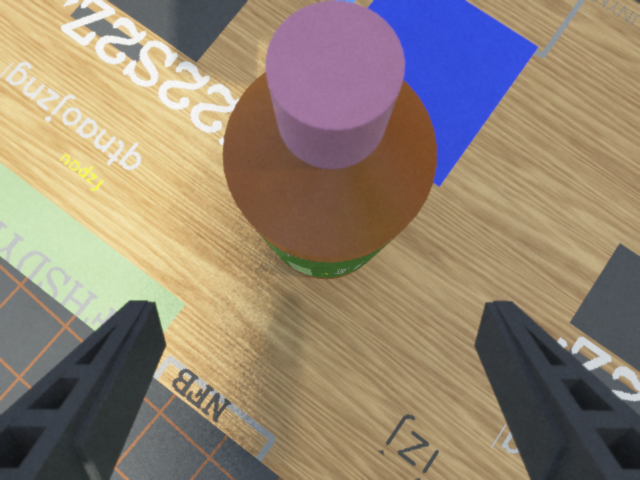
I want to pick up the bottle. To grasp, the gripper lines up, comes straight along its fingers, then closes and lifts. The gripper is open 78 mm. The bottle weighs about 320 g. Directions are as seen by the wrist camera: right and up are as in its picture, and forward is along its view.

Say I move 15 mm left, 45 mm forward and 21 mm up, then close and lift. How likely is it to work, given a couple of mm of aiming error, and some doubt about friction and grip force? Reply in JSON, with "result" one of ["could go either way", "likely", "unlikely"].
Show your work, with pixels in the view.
Open fingertips: (166, 237) and (389, 238)
Their height above the table: 93 mm
Way in: a finger hits the bottle at (395, 234).
Answer: {"result": "unlikely"}

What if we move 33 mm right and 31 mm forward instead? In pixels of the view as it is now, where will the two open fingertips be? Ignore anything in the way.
(302, 304) and (547, 304)

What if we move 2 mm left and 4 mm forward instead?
(159, 319) and (464, 320)

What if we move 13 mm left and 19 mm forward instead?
(142, 310) and (411, 310)

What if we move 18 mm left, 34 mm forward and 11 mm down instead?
(146, 335) and (384, 335)

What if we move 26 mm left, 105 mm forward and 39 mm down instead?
(189, 361) and (347, 361)
